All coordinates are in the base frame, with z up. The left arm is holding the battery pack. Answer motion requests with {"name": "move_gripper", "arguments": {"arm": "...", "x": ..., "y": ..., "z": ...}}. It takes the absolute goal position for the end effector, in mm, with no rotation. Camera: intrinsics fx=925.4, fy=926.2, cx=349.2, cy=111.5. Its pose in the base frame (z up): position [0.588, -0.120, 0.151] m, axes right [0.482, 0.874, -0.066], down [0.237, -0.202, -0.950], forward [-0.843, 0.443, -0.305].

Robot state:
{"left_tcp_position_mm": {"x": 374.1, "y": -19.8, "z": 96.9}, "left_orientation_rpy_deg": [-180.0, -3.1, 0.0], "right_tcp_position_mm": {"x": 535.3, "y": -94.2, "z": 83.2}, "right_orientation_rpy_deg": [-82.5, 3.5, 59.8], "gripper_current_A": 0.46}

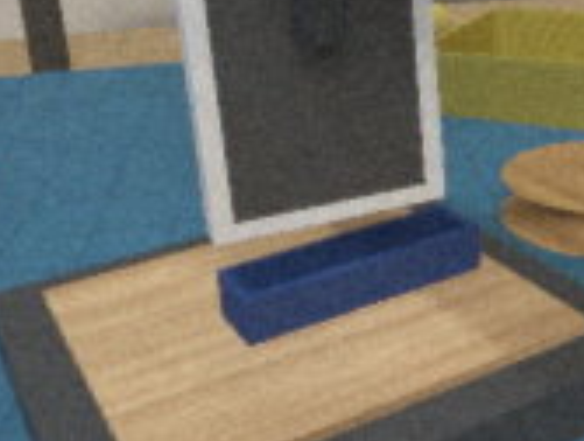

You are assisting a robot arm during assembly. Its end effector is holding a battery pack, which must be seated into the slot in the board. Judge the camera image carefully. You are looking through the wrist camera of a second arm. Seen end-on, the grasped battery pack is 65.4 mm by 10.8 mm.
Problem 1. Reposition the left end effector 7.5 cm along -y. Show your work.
Now at {"x": 374.1, "y": -19.8, "z": 96.9}
Move by {"x": 0.0, "y": -75.0, "z": 0.0}
x: 374.1 + 0.0 = 374.1
y: -19.8 - 75.0 = -94.8
z: 96.9 + 0.0 = 96.9
=> {"name": "move_gripper", "arguments": {"arm": "left", "x": 374.1, "y": -94.8, "z": 96.9}}
